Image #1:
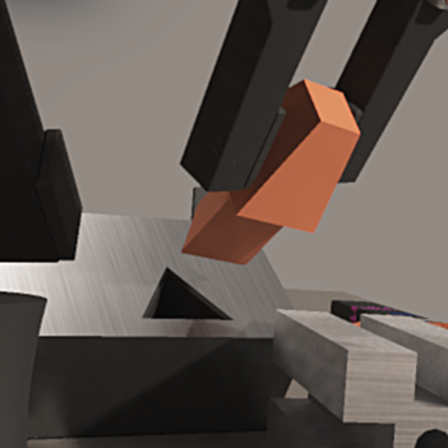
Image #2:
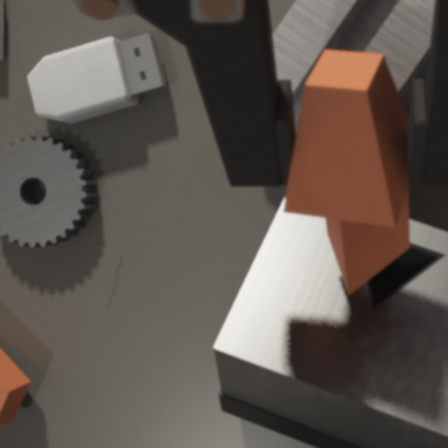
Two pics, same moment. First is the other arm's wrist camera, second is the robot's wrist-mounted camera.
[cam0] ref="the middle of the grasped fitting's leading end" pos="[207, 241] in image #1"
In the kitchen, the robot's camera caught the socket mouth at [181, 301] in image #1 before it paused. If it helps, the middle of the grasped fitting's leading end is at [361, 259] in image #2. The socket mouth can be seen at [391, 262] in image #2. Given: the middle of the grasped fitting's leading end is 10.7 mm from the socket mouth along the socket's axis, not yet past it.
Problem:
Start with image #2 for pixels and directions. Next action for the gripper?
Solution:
Tilt the grasped fitting's tail end 12.1° to the right and 16.2° nearer to the camera, pivoting on its tip. Twist it 4.0° clockwise, as seen from its tail end. Shift the grasped fitting 6.0 mm to the right and 6.7 mm further from the camera. Then slide it straight in.
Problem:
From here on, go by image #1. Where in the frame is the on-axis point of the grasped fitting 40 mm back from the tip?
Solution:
[319, 120]
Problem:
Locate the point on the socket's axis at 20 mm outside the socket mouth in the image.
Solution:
[206, 225]
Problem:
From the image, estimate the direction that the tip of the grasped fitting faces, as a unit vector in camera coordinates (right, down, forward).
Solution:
[-0.59, 0.59, 0.55]
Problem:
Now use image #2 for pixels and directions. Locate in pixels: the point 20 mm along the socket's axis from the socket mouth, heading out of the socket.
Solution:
[403, 215]
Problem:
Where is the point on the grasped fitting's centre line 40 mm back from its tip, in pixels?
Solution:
[346, 89]
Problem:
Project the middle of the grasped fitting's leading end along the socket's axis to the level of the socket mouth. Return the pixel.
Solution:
[357, 283]
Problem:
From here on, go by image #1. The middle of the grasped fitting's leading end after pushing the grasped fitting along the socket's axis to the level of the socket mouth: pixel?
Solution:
[193, 280]
